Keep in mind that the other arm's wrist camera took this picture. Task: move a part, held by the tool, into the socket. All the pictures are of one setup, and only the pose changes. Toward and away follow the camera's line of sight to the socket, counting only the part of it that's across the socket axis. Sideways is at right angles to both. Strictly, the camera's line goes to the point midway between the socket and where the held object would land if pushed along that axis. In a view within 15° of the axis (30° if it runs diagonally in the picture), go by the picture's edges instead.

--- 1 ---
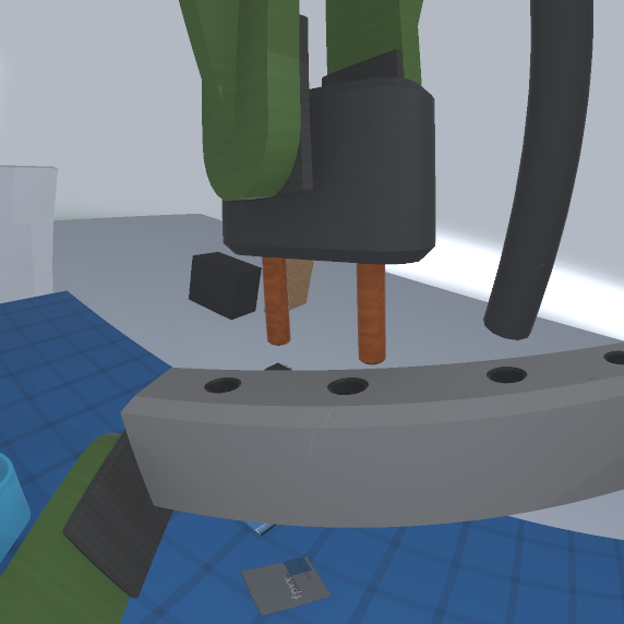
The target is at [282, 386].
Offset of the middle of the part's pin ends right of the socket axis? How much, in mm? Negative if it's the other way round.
6.9

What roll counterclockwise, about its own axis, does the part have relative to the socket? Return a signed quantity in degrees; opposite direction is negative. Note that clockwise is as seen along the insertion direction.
-24

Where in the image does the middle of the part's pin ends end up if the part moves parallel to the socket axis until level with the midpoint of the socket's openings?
[322, 355]

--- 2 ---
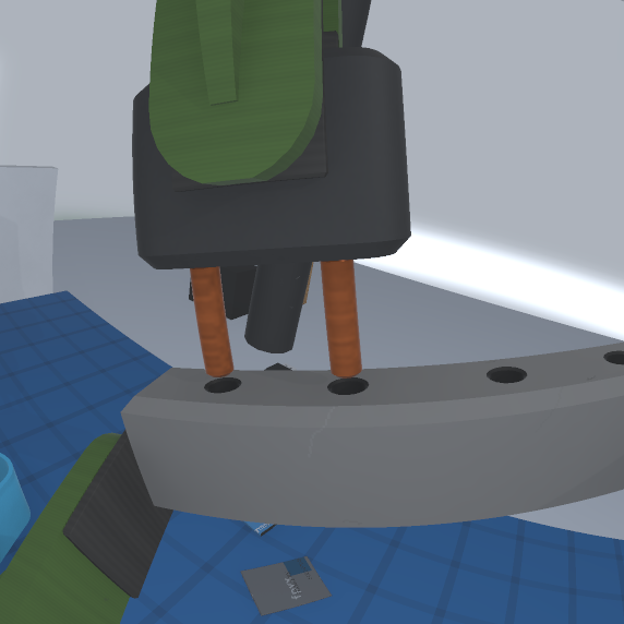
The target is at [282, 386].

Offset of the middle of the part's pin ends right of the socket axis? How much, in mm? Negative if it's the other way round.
0.0

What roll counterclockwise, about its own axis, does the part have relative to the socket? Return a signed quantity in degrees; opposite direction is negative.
0

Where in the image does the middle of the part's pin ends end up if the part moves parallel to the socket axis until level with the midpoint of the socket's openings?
[282, 386]

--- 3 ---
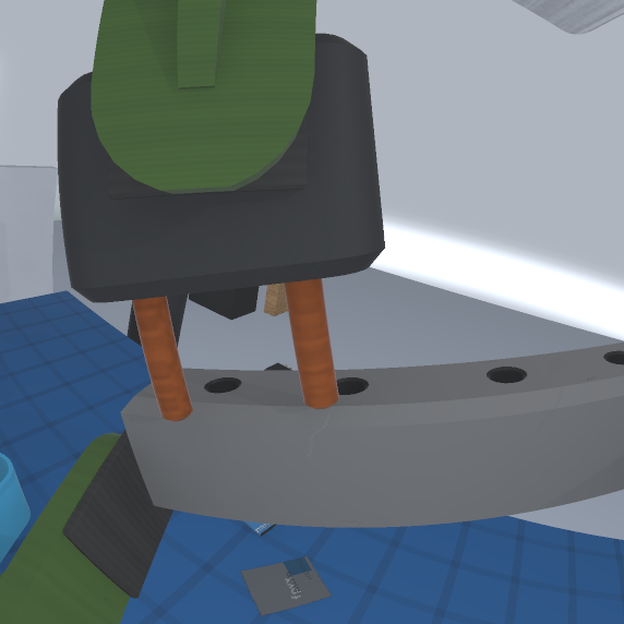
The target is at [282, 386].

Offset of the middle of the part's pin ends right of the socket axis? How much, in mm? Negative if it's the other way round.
-5.3

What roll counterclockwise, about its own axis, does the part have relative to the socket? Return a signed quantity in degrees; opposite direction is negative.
11

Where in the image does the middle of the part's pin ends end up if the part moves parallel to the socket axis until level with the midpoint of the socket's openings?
[248, 415]

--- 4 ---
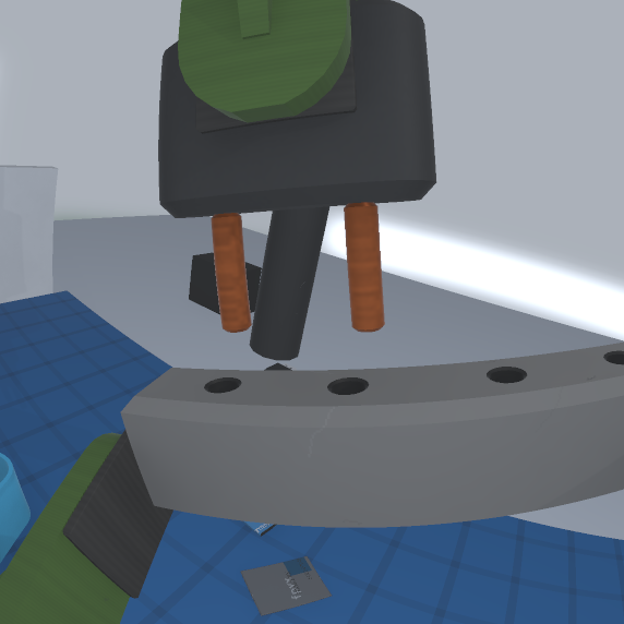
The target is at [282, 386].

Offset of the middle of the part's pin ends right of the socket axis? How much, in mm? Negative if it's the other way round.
3.4

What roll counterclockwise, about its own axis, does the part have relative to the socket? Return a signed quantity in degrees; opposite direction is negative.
-4

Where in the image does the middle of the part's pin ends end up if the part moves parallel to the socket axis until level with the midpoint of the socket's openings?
[306, 386]

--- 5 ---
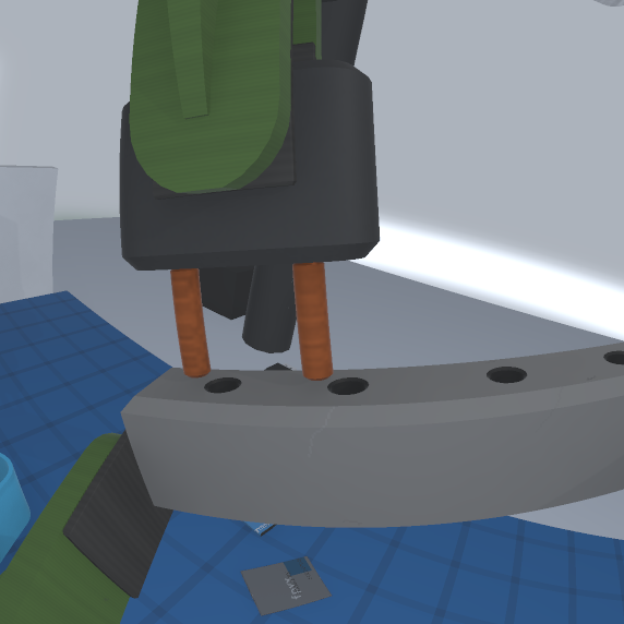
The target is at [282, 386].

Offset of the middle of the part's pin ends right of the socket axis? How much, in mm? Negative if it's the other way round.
-3.8

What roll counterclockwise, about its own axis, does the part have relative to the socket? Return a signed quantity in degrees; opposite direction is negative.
0

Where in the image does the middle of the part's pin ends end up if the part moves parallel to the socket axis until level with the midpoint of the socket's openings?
[256, 385]

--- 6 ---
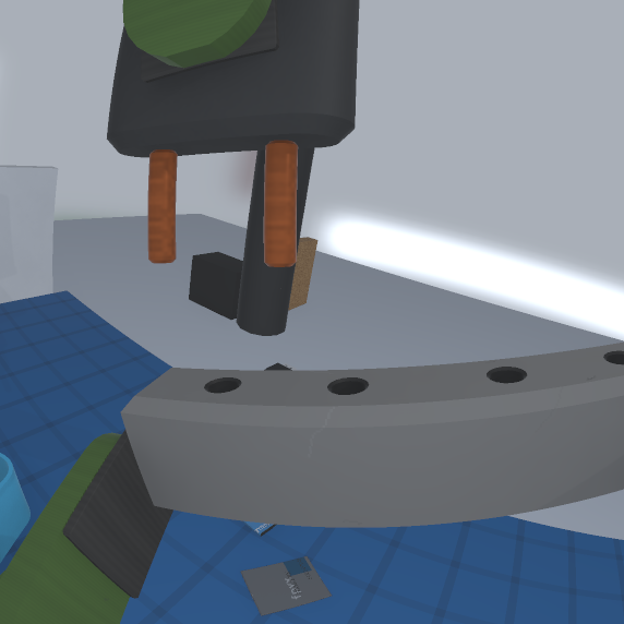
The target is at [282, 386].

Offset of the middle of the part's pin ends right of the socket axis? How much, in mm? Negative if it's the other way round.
-6.9

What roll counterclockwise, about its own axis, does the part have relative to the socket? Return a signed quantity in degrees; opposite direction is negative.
-2

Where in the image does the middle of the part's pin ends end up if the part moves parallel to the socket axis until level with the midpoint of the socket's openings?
[234, 384]

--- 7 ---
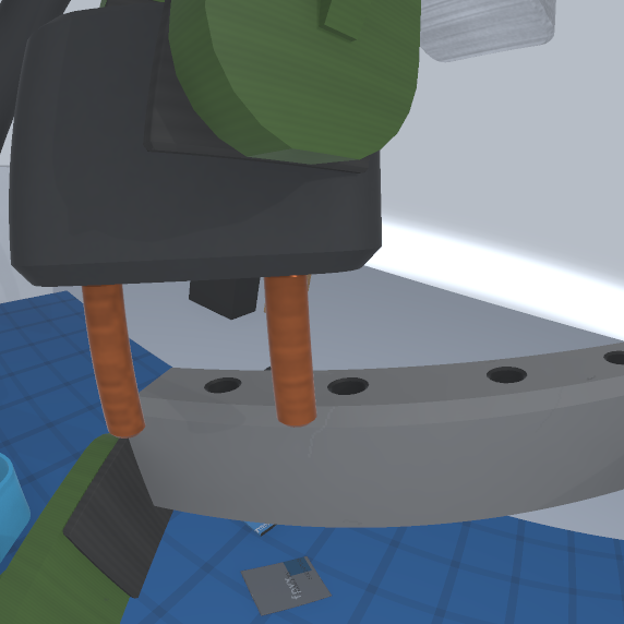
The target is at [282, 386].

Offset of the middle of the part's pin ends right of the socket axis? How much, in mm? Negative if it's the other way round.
-9.8

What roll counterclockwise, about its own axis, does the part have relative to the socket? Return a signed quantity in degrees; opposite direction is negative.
21

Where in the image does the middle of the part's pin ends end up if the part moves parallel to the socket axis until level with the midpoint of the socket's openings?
[216, 449]

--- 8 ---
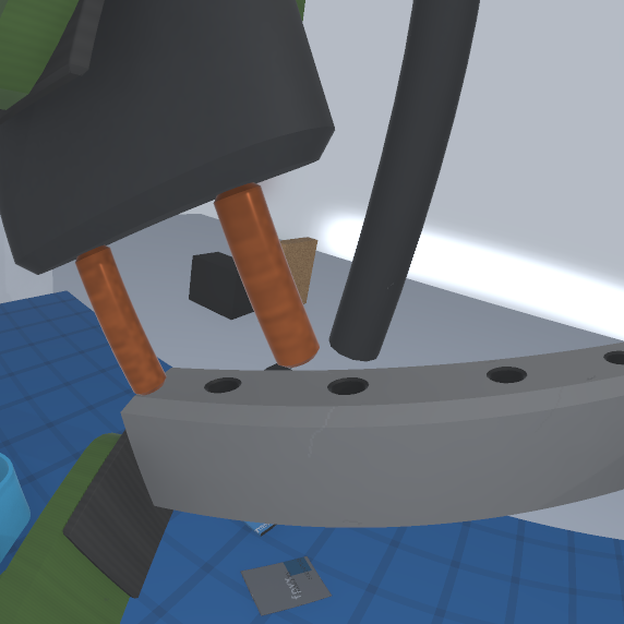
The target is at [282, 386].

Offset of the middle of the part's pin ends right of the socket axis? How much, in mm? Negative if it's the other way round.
-7.6

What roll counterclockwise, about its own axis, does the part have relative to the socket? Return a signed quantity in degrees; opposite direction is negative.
-3

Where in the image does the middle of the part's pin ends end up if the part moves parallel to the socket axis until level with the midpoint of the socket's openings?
[233, 446]
